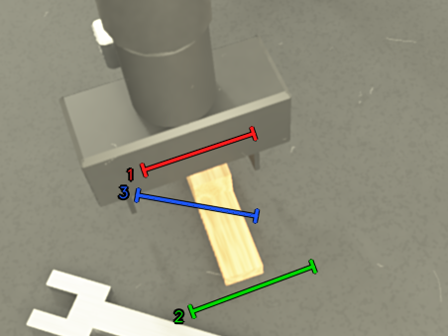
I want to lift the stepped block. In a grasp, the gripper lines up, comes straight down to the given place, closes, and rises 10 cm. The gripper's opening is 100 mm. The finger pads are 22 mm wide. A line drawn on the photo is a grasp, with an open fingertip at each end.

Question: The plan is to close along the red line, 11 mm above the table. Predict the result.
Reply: It's held firmly, and lifts cleanly.
